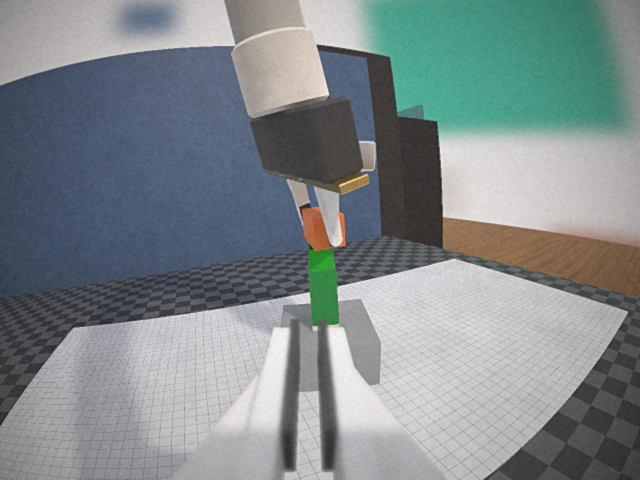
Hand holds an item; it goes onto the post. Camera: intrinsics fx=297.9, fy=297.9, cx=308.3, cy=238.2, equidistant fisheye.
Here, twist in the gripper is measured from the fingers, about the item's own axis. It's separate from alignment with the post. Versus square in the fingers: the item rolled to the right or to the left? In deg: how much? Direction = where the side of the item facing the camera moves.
13° left
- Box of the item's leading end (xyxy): [304, 233, 345, 251]
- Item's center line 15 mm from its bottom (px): (322, 224)
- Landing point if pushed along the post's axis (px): (324, 245)
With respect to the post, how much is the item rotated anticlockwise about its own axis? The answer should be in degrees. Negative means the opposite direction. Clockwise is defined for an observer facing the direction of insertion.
13
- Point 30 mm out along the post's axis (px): (317, 210)
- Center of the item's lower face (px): (323, 241)
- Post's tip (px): (319, 245)
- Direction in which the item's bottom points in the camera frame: [0.08, 0.94, 0.33]
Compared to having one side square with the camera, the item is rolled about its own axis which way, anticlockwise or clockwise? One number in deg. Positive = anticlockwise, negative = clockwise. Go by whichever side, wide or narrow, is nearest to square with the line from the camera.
16
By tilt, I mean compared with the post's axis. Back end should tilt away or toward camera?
away
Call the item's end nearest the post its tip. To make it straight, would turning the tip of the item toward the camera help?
Yes
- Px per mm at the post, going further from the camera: 0.2
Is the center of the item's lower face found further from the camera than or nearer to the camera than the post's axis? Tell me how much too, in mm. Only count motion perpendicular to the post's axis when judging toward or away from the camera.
Unclear from this view: probably between 10 mm nearer and 7 mm further. A closer look or another angle would help.
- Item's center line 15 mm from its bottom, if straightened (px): (322, 223)
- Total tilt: 9°
